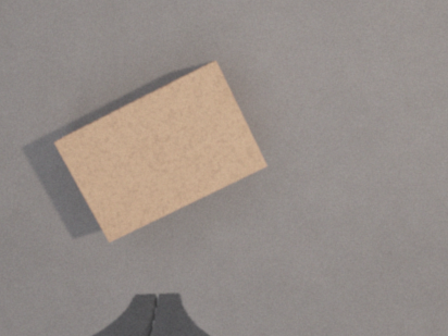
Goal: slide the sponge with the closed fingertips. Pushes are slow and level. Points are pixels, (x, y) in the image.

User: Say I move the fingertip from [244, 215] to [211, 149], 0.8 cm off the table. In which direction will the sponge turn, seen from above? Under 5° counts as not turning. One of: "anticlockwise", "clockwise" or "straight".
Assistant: anticlockwise
